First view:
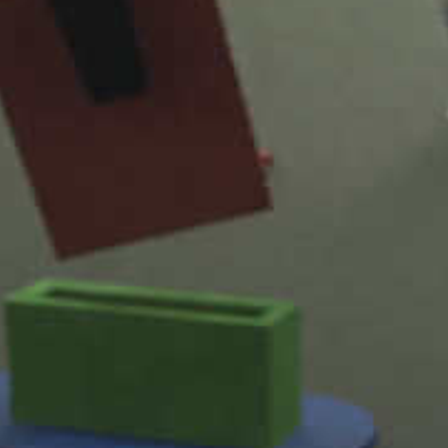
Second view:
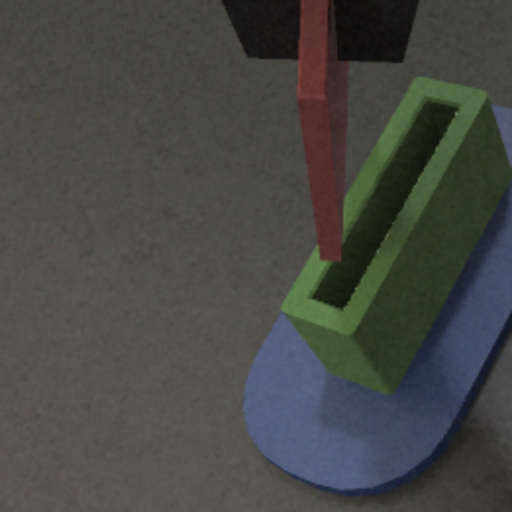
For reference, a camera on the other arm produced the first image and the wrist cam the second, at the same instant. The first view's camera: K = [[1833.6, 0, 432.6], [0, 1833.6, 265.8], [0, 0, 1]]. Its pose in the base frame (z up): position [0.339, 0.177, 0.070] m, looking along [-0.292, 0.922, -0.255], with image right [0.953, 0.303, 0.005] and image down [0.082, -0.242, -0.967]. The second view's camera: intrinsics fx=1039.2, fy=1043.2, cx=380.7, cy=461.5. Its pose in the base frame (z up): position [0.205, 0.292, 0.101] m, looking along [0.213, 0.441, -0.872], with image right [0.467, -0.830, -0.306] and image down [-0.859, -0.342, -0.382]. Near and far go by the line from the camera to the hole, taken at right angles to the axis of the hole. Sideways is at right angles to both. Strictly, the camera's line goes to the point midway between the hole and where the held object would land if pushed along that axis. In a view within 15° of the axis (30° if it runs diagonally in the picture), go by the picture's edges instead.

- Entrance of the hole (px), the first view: [151, 301]
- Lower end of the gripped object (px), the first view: [166, 230]
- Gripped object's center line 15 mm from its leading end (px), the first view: [128, 113]
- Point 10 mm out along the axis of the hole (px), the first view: [148, 211]
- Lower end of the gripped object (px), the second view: [335, 147]
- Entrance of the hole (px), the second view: [385, 199]
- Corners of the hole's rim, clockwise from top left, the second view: [425, 98], [458, 105], [343, 308], [310, 296]
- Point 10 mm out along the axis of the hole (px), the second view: [354, 137]
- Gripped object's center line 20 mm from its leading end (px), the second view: [326, 35]
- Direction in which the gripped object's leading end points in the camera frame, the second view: [-0.01, 0.16, 0.99]
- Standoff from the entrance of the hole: 0.70 cm
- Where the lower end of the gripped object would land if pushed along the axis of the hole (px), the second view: [358, 190]
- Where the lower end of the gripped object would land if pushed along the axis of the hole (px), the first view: [168, 293]

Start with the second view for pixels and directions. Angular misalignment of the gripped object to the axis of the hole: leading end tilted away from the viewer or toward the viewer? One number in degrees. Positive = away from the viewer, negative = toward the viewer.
+20

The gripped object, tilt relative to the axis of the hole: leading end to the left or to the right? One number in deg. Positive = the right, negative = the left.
-11

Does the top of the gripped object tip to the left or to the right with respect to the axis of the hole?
Right

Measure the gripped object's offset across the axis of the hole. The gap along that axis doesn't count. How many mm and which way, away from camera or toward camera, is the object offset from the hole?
3.0 mm away from the camera.

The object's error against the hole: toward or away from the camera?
Away

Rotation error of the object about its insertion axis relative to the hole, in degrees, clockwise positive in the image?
-26

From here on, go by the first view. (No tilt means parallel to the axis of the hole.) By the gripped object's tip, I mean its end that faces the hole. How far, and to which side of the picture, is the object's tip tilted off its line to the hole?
13° to the right

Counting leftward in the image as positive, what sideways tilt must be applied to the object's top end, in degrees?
-13°
